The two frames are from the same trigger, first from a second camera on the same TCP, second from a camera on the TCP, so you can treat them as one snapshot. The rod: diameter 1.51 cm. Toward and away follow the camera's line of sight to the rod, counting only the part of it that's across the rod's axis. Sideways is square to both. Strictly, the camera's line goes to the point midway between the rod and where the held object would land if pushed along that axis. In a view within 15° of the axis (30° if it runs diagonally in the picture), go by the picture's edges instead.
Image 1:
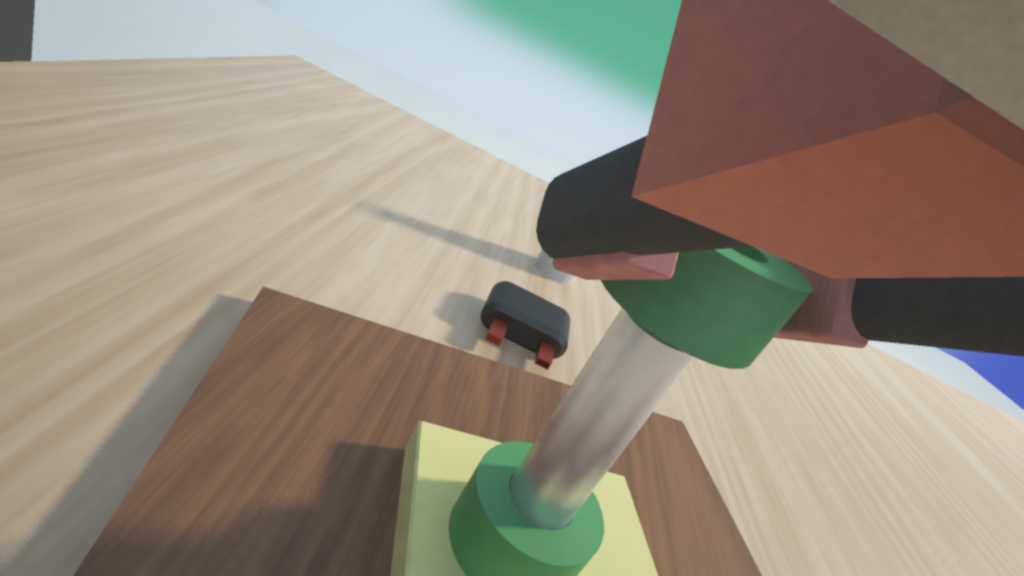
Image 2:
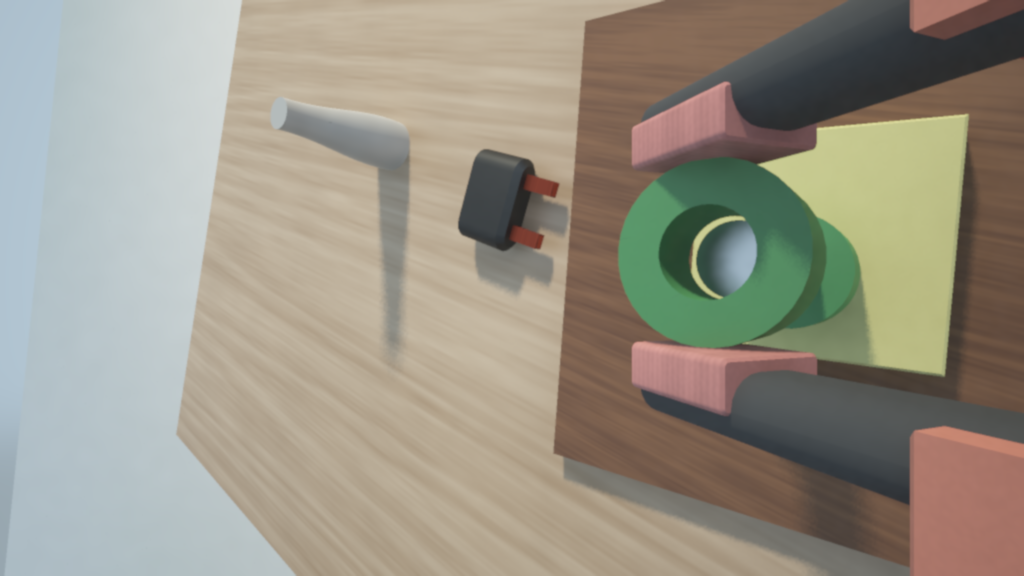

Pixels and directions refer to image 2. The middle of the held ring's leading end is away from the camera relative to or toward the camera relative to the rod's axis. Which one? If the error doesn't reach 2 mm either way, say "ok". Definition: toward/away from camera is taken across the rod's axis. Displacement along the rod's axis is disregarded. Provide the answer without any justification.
ok

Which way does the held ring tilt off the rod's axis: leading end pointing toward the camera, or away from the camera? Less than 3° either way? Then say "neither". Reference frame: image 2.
neither
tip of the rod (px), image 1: [661, 325]
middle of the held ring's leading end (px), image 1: [673, 309]
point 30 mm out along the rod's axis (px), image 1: [766, 175]
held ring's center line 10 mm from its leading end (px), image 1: [706, 263]
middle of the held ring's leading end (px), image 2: [731, 258]
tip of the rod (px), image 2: [735, 259]
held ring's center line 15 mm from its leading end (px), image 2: [705, 252]
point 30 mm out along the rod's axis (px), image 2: [678, 247]
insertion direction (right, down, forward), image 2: [0.60, 0.02, 0.80]
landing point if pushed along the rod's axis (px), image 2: [736, 259]
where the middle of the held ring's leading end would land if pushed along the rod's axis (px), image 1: [662, 325]

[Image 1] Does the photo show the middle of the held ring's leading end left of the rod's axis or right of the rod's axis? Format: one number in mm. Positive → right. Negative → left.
0.1
